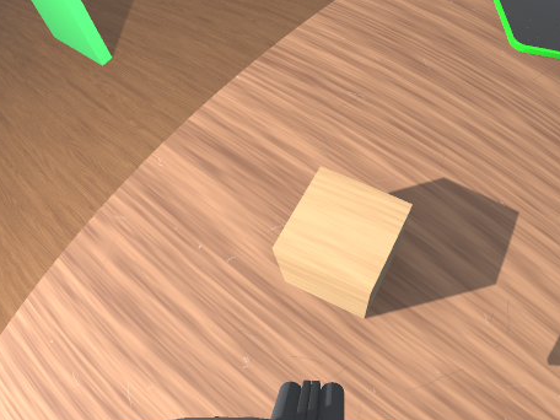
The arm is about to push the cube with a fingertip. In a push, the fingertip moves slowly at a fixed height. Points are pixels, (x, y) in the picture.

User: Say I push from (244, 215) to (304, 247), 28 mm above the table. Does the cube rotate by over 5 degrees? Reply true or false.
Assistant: true
